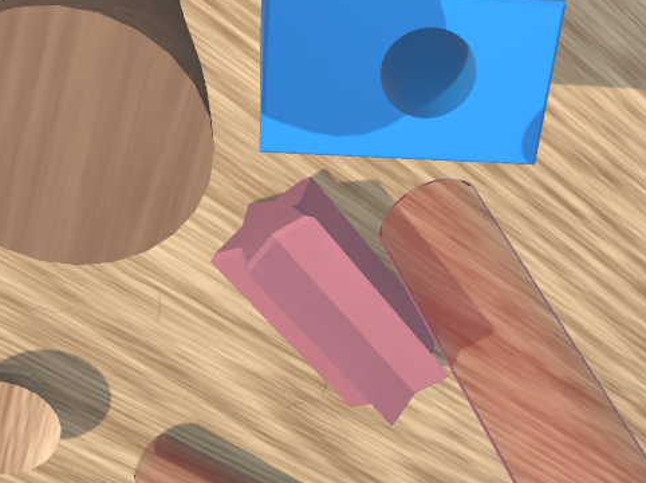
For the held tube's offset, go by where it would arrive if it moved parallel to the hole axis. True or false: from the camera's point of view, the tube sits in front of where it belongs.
False
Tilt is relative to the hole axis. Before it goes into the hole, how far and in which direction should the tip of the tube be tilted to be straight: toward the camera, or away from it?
24.6° away from the camera
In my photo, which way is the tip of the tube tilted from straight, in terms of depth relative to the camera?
Toward the camera
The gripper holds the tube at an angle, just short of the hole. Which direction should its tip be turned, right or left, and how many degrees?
Right, 12.6 degrees
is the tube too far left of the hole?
yes
